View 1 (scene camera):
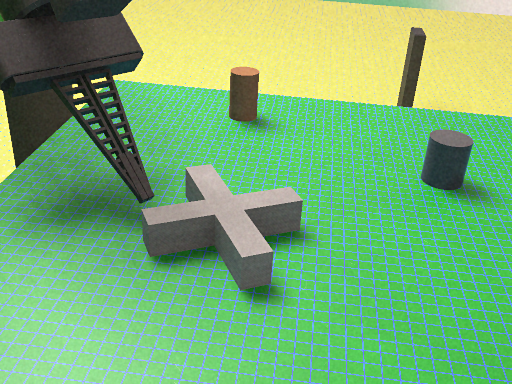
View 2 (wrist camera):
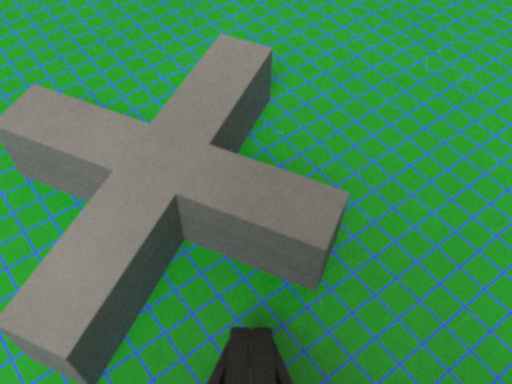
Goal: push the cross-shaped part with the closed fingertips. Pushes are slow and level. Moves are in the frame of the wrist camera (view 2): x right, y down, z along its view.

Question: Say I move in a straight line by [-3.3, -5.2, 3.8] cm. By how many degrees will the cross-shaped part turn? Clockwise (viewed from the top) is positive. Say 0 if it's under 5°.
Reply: 0
